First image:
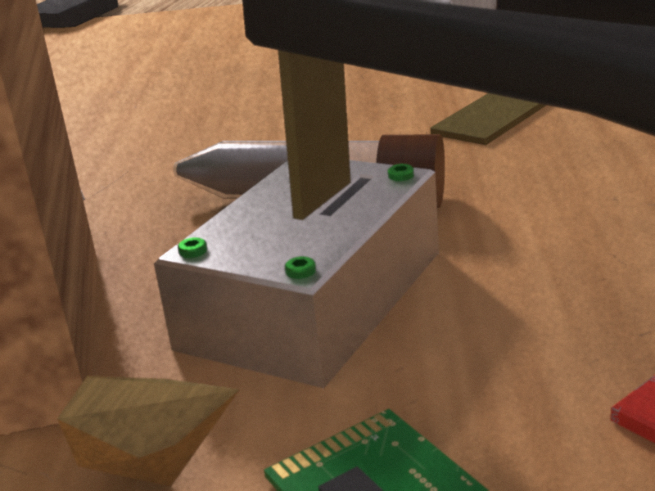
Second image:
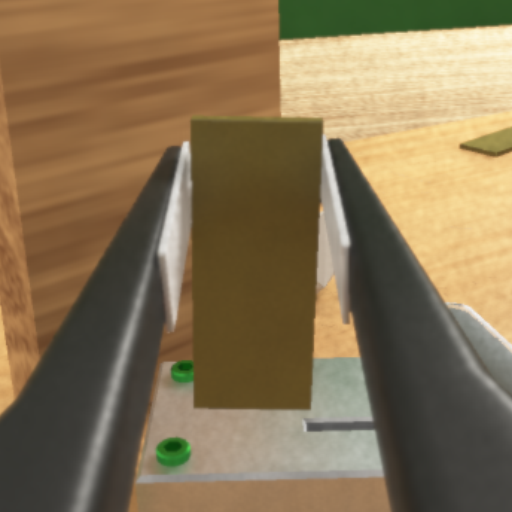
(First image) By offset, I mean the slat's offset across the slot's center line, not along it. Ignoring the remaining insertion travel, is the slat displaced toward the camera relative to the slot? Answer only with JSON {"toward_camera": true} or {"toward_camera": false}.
{"toward_camera": true}
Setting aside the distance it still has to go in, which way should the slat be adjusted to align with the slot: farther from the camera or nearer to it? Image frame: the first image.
Farther
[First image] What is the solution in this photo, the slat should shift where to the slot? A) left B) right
B
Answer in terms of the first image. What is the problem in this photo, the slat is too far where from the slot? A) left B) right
A
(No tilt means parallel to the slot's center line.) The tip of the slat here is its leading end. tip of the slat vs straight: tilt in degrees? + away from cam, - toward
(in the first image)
-2.0°
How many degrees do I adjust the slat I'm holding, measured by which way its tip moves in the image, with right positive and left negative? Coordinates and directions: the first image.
1.8°
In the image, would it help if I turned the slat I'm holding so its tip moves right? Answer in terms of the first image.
Yes
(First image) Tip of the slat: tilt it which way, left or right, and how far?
1.8° to the right
